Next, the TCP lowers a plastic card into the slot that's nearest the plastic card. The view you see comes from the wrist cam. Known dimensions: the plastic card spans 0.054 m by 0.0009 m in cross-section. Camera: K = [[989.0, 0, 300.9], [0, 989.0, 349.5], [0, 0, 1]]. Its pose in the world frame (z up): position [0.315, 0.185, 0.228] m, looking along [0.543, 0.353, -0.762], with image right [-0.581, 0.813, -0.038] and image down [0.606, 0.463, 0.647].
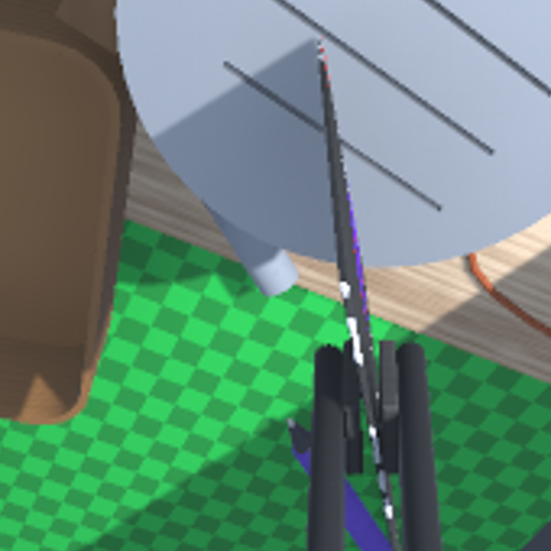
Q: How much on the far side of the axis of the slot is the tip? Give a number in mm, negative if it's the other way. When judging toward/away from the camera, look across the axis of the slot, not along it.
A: 4.6

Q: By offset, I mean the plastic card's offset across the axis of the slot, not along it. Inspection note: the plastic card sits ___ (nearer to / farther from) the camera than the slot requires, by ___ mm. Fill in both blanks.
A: Farther from, 4.6 mm

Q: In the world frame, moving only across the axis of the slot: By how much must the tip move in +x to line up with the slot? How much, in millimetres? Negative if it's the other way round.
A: -3.0

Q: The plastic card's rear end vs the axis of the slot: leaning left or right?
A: Right

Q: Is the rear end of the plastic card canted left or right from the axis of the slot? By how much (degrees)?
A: Right, 3°

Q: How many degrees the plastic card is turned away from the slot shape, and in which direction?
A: 44° clockwise

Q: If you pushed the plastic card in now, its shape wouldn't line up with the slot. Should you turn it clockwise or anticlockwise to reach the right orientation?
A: Turn it anticlockwise.

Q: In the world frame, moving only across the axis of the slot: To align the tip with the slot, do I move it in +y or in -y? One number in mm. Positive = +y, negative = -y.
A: -3.6

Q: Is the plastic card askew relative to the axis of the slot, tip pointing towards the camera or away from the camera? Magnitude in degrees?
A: Away, 4°

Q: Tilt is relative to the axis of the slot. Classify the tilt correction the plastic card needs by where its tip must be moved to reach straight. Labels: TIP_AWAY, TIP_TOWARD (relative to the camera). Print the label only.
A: TIP_TOWARD

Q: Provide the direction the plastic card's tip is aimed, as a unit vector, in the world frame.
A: [0.09, 0.00, -1.00]

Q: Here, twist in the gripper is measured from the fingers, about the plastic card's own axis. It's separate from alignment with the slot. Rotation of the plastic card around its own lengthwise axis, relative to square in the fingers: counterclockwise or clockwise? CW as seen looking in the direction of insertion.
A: Counterclockwise

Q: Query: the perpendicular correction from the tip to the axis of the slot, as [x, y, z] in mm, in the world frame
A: [-3.0, -3.6, 0.0]

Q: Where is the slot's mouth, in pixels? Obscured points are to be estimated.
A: (337, 139)

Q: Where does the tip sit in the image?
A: (342, 166)

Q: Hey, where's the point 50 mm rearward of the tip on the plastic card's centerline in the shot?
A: (358, 302)

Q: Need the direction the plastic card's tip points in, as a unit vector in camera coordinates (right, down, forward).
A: [-0.02, -0.59, 0.81]

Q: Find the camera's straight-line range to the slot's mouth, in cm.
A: 20.4 cm

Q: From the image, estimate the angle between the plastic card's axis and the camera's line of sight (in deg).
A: 26°

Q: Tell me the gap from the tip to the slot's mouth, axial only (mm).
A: 2.6 mm

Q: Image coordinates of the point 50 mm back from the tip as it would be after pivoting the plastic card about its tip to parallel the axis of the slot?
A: (340, 320)

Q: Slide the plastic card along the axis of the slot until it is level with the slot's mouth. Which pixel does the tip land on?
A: (342, 160)
